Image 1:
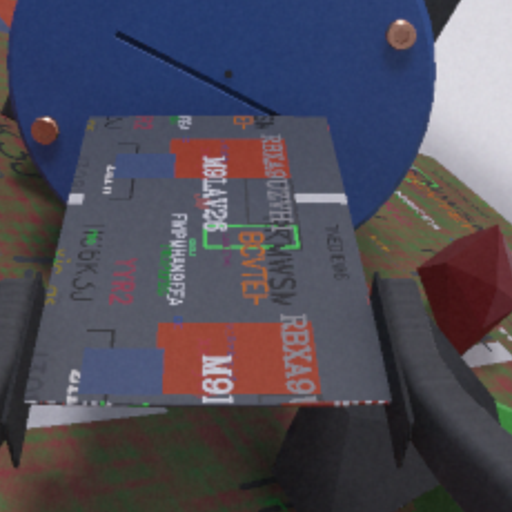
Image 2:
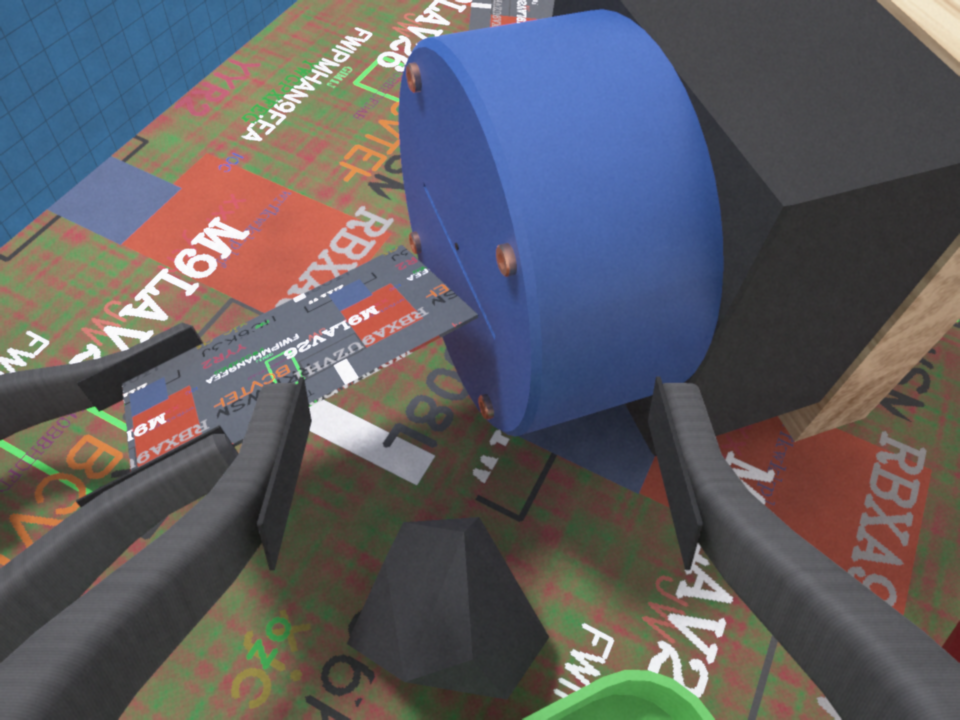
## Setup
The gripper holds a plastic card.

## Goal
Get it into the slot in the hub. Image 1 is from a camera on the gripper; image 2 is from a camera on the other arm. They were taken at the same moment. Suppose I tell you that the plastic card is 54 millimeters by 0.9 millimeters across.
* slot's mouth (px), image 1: (221, 87)
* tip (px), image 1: (207, 117)
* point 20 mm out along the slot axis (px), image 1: (214, 111)
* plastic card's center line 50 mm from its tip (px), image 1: (207, 252)
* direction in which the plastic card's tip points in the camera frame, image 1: [0.00, -0.62, 0.79]
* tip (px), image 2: (436, 276)
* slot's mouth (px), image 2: (456, 256)
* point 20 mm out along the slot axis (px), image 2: (382, 273)
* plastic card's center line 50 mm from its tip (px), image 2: (263, 365)
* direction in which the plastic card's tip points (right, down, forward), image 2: [0.86, -0.47, 0.20]
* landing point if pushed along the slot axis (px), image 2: (456, 272)
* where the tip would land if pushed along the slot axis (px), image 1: (209, 110)

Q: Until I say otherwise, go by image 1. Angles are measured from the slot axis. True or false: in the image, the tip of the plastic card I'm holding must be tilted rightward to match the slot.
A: True

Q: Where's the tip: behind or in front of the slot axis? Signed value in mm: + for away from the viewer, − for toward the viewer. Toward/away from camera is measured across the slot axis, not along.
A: 6.1

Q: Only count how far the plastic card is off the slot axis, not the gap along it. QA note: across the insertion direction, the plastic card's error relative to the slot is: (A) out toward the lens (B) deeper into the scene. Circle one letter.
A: B

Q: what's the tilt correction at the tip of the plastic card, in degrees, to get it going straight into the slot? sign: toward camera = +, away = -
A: -11°

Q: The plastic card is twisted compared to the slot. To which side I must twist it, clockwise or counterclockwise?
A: Clockwise

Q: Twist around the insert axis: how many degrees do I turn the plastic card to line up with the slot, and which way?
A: 27°, clockwise
